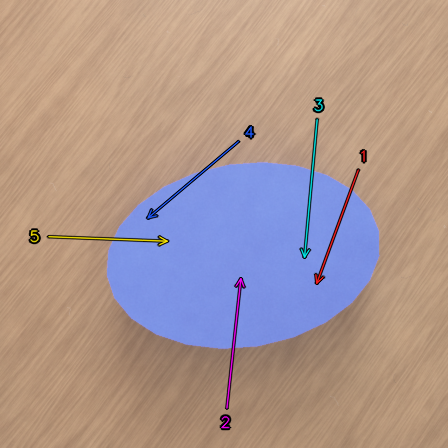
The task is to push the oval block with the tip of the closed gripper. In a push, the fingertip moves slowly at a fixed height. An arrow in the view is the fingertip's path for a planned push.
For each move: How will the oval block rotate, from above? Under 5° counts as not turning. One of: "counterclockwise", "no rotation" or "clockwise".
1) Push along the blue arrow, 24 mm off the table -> counterclockwise
